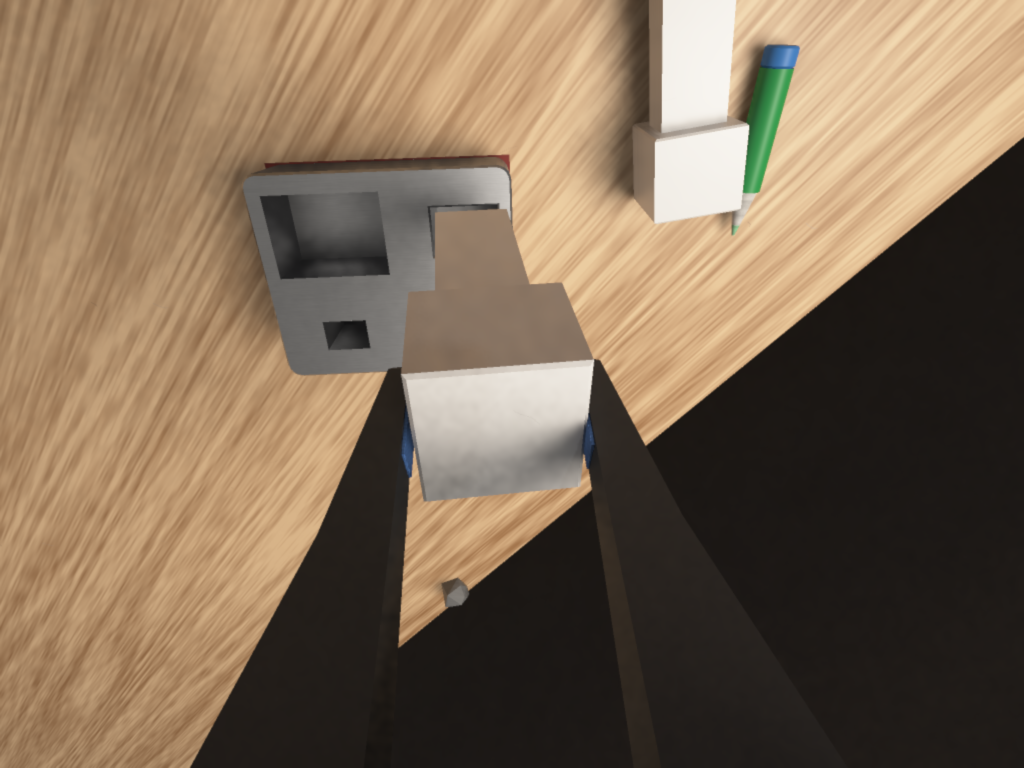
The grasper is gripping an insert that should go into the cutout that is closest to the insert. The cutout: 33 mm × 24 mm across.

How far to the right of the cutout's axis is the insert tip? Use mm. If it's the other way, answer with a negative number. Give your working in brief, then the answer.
Tip at [472, 233], cutout at [465, 231]
Gap along the axis ≈ 31.2 mm
Pushed straight in, it lands at [473, 219]
Its miss has a component of 8.7 px to the right
Scale that way ≈ 2.01 px/mm
Offset = 8.7 / 2.01 = 4.3 mm
Answer: 4.3
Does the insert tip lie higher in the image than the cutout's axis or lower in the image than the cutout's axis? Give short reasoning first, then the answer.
Tip at [472, 233], cutout at [465, 231]
Gap along the axis ≈ 31.2 mm
Pushed straight in, it lands at [473, 219]
Its miss has a component of 12.1 px toward the top of the picture
Scale that way ≈ 2.05 px/mm
Offset = 12.1 / 2.05 = 5.9 mm
Answer: higher
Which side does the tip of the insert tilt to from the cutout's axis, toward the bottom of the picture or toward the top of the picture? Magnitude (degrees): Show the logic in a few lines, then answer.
Tip at [472, 233]
50 mm back along its center line: [479, 286]
If it were straight, that would be at [469, 266]
The difference has a component of 21.2 px toward the bottom of the picture
At about 2.69 px/mm, that's 21.2 / 2.69 = 7.9 mm
Its tail end leans asin(7.9 / 50) = 9° that way, so its tip points toward the top of the picture
Answer: 9° up
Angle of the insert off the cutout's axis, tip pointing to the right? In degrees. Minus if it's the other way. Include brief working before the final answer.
Tip at [472, 233]
50 mm back along its center line: [479, 286]
If it were straight, that would be at [469, 266]
The difference has a component of 9.3 px to the right
At about 2.76 px/mm, that's 9.3 / 2.76 = 3.4 mm
Its tail end leans asin(3.4 / 50) = 4° that way, so its tip points to the left
Answer: -4
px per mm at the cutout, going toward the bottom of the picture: 2.0
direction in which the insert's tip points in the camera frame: [-0.11, -0.61, 0.78]
